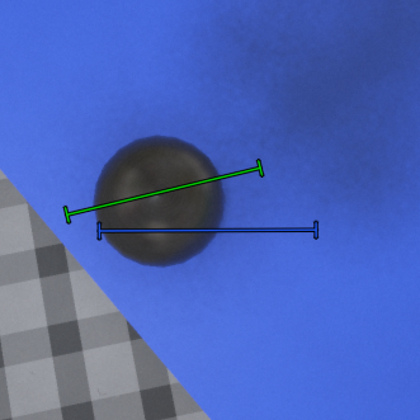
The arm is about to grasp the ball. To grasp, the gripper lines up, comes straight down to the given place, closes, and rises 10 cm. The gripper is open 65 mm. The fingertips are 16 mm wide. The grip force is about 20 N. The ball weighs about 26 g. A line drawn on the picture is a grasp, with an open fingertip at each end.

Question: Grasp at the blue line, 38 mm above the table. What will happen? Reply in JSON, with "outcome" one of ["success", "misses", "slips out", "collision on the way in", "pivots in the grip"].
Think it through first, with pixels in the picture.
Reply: Open fingertips: [99, 230] and [316, 229]
Way in: clear.
The fingers overlap it by 5 mm from their tips.
They meet a corner or a slope.
That's too steep for friction to hold.
Answer: {"outcome": "slips out"}
